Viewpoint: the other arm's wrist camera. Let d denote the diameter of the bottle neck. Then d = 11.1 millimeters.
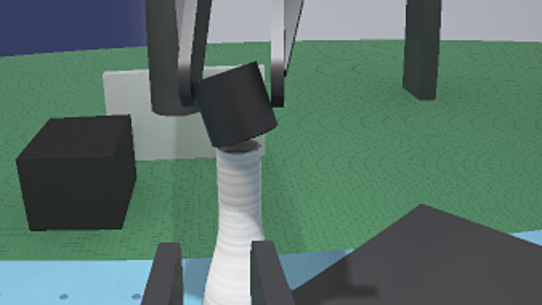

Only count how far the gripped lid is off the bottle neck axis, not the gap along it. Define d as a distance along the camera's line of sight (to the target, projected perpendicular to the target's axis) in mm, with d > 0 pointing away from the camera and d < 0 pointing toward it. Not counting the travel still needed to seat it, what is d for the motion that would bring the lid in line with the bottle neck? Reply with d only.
3.4

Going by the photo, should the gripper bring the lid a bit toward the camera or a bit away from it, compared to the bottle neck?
A bit away from the camera, 3.4 mm.

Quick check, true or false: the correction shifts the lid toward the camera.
False

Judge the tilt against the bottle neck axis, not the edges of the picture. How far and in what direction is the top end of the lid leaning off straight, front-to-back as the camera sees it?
12° away from the camera

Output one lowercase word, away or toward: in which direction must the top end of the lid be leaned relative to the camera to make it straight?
toward

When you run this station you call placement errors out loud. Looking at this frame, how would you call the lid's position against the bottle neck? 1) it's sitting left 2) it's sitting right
2

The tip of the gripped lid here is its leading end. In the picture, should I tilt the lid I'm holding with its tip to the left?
Yes

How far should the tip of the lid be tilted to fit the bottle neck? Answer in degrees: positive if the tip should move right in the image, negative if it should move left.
-17°
